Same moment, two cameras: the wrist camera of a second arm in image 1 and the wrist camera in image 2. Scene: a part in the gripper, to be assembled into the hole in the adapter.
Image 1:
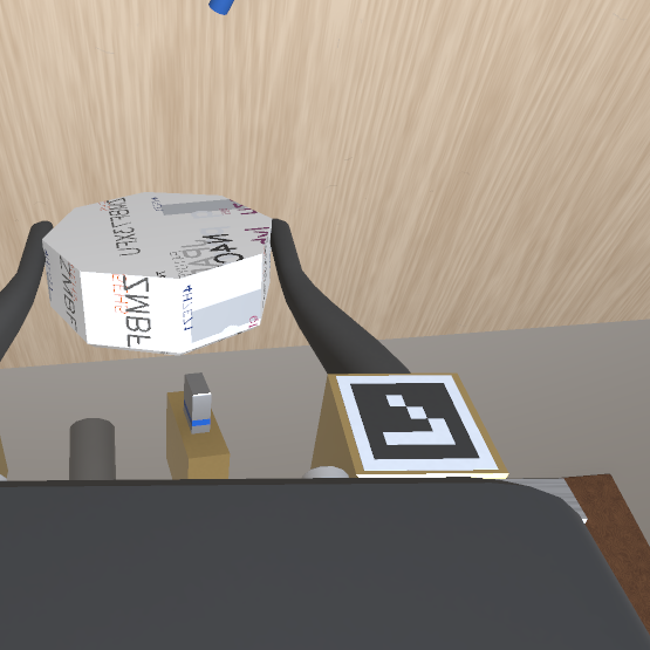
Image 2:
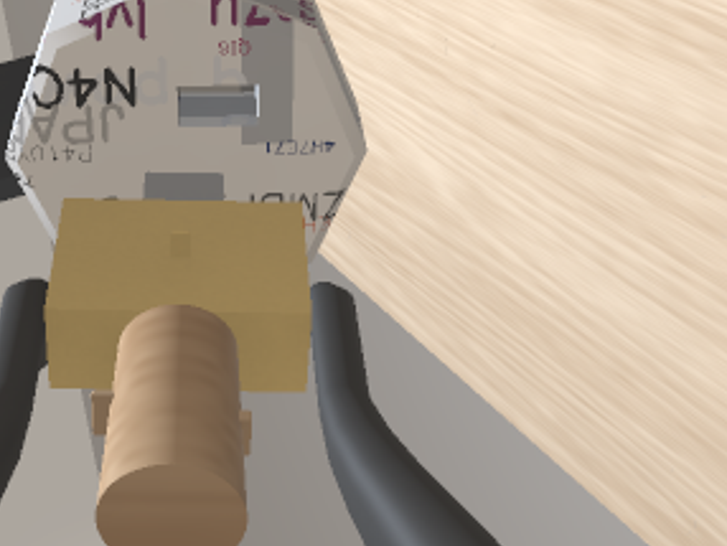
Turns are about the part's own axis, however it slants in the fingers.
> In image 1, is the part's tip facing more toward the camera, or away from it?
Toward

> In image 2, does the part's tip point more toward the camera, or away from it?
Away

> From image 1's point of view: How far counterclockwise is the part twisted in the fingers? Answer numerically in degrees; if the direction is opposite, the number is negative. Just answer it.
0
